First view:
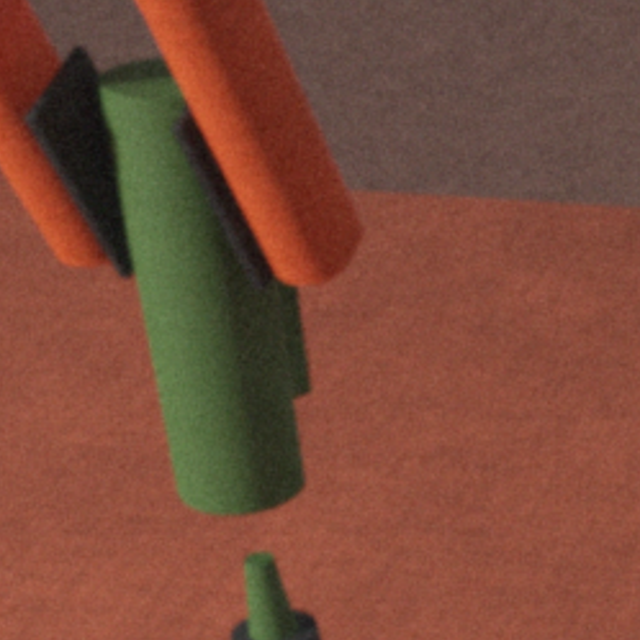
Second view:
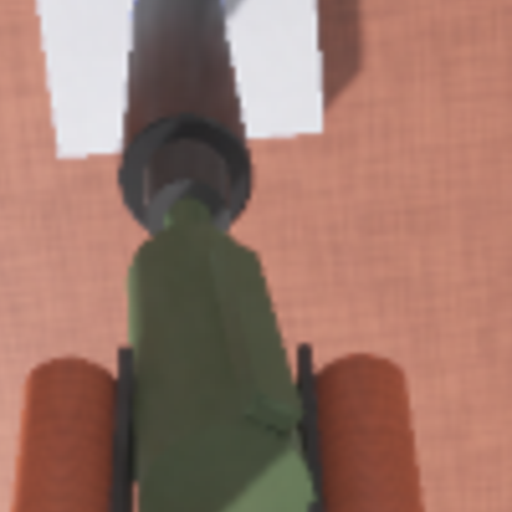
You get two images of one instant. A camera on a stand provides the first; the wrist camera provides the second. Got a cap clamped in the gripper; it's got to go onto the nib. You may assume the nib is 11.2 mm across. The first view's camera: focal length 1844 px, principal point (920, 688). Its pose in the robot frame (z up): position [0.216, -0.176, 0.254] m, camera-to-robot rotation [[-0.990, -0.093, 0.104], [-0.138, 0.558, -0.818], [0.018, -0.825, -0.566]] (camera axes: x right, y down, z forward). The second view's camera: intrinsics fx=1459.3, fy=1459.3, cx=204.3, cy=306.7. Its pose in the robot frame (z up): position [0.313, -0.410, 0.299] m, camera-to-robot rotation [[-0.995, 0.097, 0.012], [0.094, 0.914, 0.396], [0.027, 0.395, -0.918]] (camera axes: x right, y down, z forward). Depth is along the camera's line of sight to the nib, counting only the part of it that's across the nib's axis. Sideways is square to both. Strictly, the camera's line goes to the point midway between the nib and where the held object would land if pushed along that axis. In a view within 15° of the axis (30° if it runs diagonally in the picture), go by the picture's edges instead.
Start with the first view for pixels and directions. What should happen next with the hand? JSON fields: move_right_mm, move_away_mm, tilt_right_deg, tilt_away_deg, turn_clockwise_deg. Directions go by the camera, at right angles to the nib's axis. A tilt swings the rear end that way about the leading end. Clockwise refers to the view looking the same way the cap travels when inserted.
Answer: {"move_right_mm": 0.1, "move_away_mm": 0.0, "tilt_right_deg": -2, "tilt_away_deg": 1, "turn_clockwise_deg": 0}
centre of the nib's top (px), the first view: (258, 558)
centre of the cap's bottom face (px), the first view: (242, 487)
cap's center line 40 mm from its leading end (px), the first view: (183, 141)
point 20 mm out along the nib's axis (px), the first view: (225, 402)
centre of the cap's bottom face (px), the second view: (190, 282)
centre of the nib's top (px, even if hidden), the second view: (189, 250)
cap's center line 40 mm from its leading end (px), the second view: (219, 464)
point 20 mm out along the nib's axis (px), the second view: (193, 321)
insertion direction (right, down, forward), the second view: [-0.03, -0.39, 0.92]
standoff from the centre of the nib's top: 9.4 mm
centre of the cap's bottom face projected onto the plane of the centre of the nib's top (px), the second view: (188, 250)
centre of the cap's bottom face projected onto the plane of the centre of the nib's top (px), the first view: (257, 558)
